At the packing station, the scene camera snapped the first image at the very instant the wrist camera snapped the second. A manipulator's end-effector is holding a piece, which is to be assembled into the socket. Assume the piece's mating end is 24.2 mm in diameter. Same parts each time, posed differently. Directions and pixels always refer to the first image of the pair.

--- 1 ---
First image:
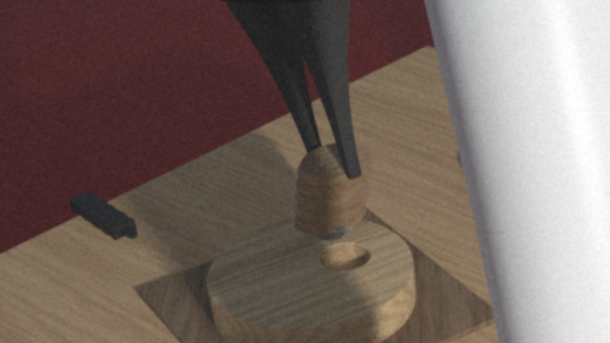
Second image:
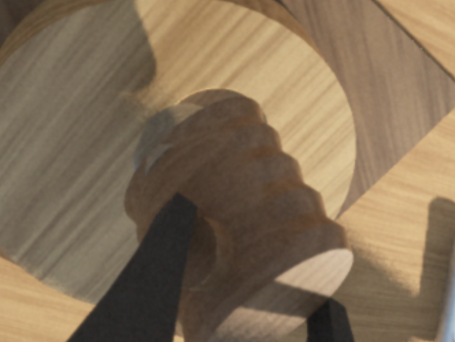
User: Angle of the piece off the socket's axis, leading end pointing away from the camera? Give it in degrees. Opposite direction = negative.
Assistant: +16
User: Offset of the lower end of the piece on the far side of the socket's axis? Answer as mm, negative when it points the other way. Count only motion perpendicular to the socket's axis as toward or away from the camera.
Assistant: +12.0
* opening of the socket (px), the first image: (344, 256)
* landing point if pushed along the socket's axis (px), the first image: (331, 245)
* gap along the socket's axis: 10.0 mm

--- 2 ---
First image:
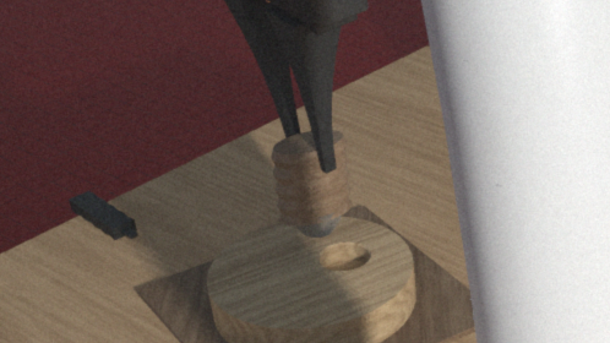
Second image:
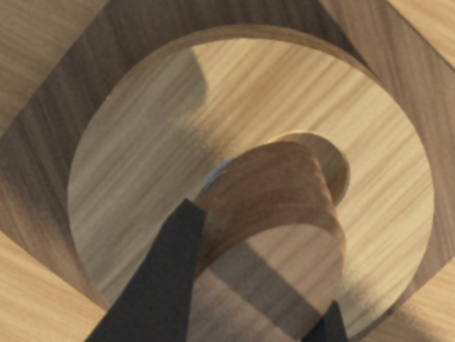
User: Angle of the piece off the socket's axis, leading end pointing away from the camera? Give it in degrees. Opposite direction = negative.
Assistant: -2
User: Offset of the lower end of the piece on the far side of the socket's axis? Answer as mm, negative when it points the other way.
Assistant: +7.5
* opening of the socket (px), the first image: (344, 256)
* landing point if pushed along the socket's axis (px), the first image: (320, 251)
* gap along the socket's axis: 13.3 mm
